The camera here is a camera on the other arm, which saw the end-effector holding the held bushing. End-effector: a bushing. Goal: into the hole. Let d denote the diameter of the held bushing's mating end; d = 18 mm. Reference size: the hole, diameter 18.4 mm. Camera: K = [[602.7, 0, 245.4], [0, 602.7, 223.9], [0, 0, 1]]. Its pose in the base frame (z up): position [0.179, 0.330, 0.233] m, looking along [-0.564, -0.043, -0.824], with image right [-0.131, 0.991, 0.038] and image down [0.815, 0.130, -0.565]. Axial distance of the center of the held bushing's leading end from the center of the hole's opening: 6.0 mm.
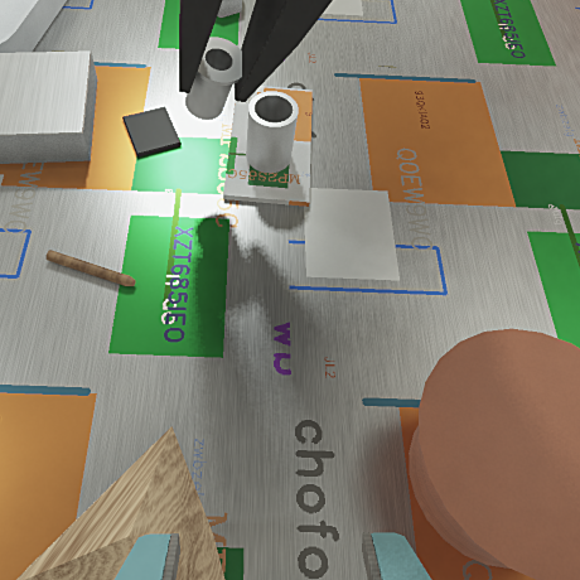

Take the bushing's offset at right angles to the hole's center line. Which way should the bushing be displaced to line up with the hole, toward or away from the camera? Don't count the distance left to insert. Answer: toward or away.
away
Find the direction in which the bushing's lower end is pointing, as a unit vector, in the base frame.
[-0.09, -0.24, -0.97]
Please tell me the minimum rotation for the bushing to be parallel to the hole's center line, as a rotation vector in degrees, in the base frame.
[14, -5, 0]
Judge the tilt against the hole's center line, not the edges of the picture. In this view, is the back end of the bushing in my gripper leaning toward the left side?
No
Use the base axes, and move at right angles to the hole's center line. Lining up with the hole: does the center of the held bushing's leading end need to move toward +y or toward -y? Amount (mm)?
+y, 31.7 mm
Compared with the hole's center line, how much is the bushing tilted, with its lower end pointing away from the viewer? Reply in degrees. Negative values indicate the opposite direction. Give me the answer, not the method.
7
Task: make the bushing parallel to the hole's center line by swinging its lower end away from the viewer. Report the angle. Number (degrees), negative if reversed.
-7
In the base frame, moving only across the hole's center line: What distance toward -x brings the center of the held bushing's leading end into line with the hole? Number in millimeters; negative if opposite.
8.7
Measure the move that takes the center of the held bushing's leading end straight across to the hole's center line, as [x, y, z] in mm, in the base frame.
[-8.7, 31.7, 0.0]
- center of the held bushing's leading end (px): (204, 104)
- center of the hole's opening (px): (273, 108)
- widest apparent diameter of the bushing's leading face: 39 px
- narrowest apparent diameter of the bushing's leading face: 30 px
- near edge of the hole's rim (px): (273, 122)
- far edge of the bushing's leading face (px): (205, 89)
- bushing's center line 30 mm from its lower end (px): (218, 59)
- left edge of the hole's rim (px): (254, 107)
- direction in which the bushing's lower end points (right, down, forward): [-0.26, 0.45, 0.86]
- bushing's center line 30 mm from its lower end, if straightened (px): (202, 52)
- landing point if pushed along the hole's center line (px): (204, 113)
